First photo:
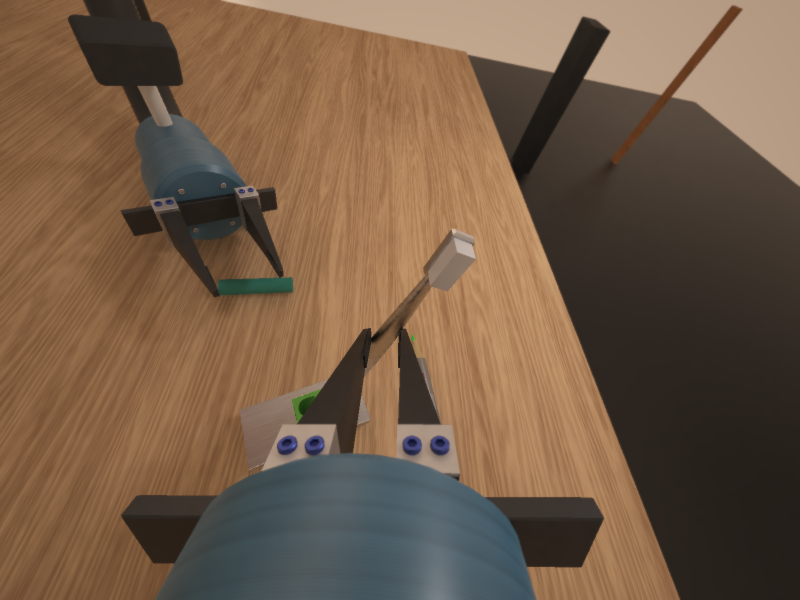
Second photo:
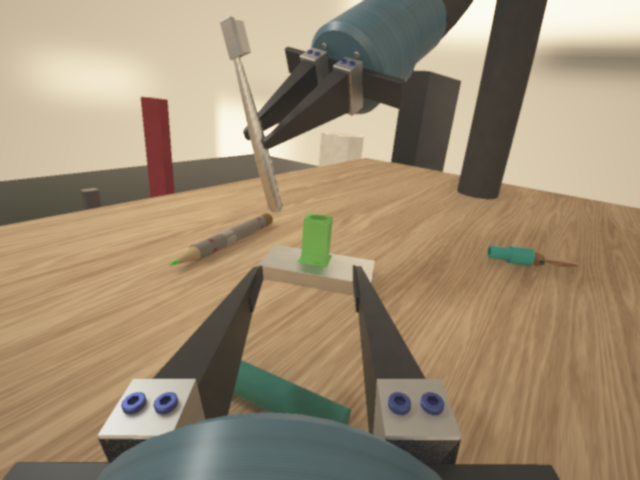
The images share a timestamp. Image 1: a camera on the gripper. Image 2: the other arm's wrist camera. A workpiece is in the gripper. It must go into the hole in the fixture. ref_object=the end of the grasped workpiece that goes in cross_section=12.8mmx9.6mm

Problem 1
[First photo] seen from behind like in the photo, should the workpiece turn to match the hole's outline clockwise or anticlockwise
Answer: anticlockwise
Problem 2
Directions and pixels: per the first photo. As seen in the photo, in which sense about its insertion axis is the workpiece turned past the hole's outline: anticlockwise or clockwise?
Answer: clockwise
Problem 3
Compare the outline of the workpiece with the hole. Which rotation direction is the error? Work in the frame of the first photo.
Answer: Clockwise
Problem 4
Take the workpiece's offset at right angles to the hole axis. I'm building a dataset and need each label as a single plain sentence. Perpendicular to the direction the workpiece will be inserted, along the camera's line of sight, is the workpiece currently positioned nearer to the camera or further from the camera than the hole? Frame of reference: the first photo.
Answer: It is positioned further from the camera.
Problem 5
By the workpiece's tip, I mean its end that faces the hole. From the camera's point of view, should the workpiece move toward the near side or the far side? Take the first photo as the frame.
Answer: Toward the near side.
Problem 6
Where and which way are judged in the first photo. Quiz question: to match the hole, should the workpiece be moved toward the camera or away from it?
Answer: Toward it
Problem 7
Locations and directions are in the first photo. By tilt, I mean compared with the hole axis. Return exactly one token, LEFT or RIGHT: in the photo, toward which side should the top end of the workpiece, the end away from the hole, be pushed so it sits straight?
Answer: LEFT
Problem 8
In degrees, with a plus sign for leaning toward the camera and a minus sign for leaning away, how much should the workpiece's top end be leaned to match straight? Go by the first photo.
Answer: +4°
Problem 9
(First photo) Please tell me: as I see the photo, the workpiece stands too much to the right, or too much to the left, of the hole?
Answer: Too much to the right
